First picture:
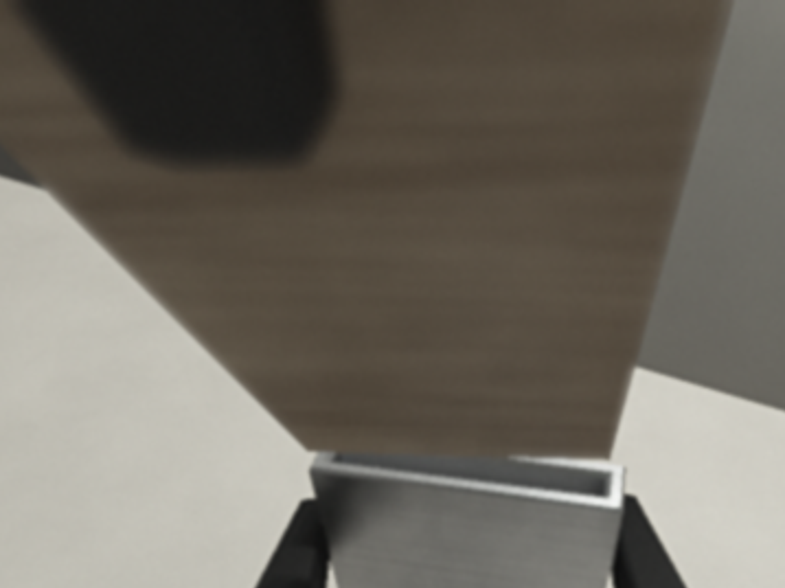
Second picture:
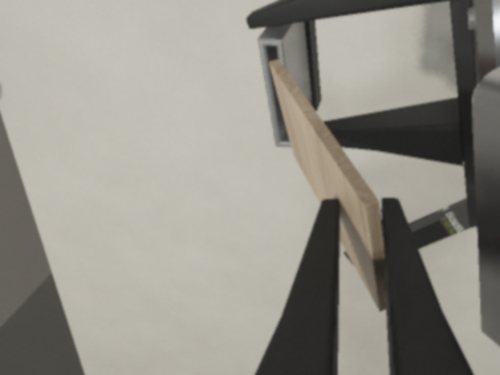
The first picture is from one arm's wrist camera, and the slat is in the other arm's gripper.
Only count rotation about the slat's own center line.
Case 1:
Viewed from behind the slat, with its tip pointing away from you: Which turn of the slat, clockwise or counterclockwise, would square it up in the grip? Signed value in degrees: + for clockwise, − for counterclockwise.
6

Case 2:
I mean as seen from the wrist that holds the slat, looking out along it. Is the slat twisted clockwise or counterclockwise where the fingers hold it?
Counterclockwise

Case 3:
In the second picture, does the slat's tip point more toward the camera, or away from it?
Away

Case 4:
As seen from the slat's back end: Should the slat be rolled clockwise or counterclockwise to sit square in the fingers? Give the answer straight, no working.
Clockwise
